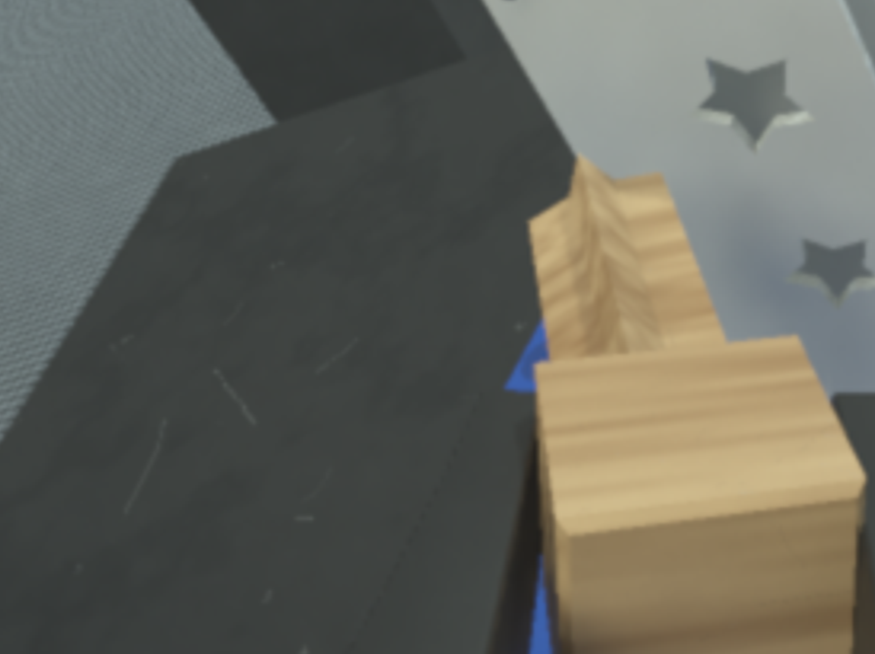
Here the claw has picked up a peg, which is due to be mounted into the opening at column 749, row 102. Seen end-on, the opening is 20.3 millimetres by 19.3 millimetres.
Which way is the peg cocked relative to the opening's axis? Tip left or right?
left

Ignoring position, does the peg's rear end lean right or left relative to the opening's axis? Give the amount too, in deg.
15.9 degrees right

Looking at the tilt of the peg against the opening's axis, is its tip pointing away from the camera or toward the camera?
away

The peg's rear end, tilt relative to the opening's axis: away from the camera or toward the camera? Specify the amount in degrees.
21.0 degrees toward

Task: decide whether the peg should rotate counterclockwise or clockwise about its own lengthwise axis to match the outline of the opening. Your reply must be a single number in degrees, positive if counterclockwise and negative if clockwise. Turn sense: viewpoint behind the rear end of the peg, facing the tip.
23.9

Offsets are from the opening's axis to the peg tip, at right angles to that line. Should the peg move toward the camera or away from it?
toward

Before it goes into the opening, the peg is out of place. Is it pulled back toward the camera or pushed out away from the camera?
Pushed out
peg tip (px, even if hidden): x=602, y=213
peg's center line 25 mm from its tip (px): x=626, y=305
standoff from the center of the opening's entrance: 25 mm
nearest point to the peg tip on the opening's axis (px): x=727, y=216
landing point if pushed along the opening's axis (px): x=636, y=101
